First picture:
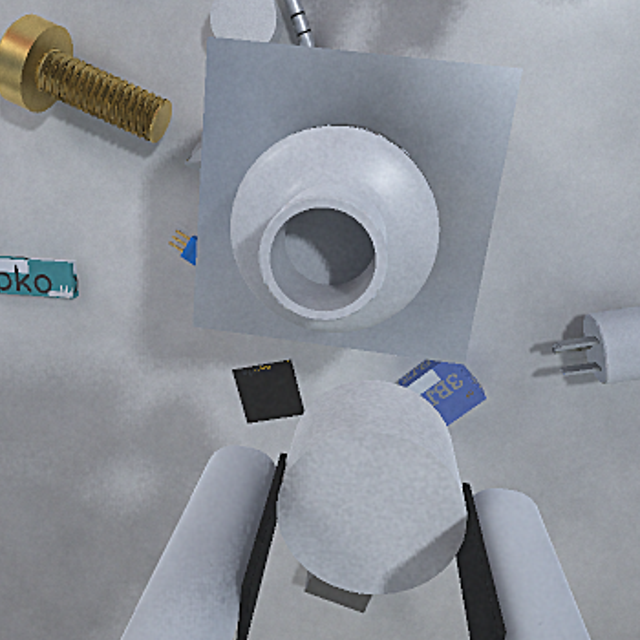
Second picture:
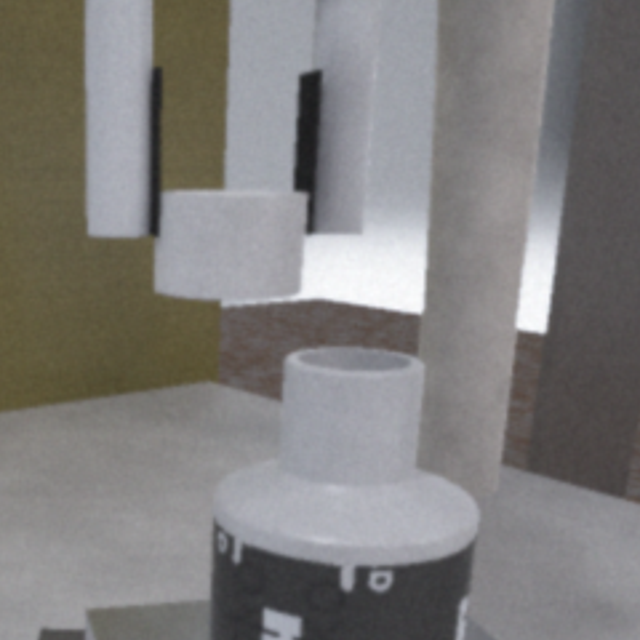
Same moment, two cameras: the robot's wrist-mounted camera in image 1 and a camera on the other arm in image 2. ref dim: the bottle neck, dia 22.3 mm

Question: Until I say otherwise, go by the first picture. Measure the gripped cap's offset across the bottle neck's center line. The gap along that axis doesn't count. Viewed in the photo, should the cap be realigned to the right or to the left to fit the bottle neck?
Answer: Left
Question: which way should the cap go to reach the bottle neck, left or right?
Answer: left
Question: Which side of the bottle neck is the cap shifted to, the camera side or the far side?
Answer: The far side, 30.8 mm.
